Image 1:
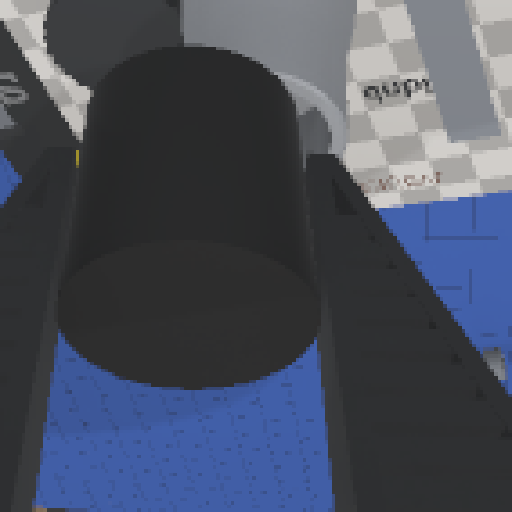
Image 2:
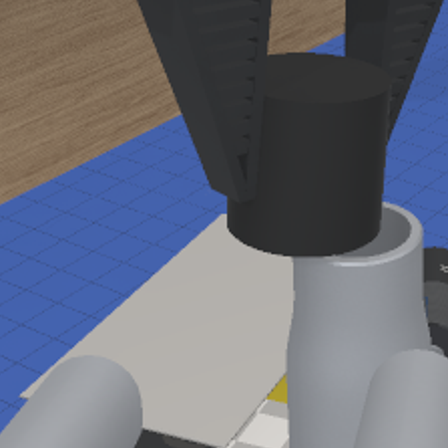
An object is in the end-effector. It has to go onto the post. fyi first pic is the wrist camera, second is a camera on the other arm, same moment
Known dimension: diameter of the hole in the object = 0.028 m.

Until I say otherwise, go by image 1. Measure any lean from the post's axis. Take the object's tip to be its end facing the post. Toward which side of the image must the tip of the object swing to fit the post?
Right
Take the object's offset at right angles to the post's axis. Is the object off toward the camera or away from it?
toward
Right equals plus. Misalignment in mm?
-10.1 mm
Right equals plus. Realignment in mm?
10.1 mm
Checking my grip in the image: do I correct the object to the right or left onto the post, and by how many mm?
Right, 10.1 mm
